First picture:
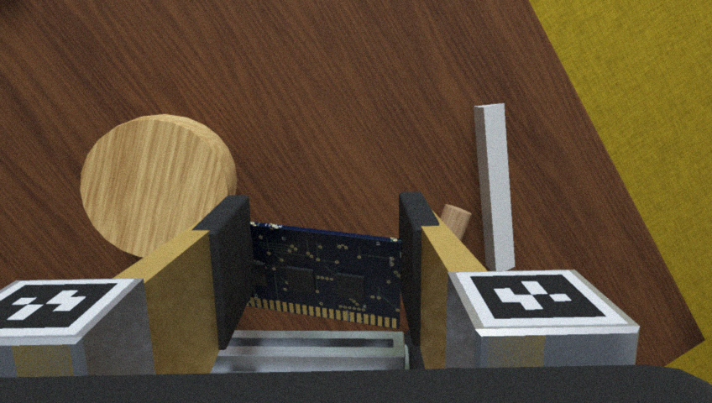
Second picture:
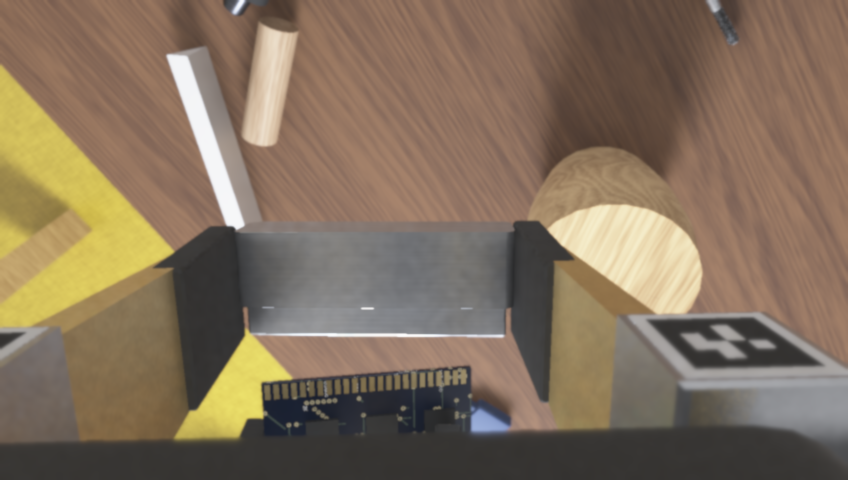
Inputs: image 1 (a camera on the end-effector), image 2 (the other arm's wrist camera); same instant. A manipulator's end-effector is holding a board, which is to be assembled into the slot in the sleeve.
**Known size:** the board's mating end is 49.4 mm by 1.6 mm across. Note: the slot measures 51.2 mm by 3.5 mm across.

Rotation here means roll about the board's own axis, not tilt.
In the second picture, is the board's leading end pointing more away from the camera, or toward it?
toward
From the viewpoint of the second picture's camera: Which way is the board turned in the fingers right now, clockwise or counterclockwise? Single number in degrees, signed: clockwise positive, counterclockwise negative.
-14
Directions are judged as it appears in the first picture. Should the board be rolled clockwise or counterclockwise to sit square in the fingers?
counterclockwise
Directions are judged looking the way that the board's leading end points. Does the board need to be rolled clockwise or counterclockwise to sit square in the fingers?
counterclockwise
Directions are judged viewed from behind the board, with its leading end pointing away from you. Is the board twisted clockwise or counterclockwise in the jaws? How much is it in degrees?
clockwise, 14°
